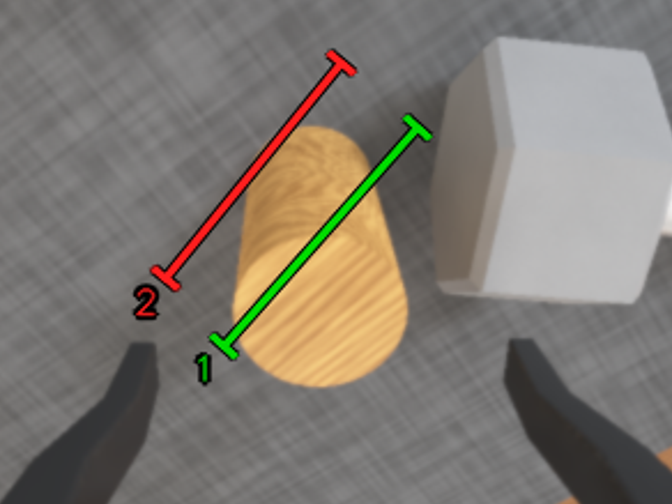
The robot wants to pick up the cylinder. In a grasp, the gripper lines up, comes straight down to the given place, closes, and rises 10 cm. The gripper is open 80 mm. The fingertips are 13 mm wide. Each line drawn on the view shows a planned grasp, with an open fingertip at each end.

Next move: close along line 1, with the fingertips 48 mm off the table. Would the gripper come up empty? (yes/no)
no
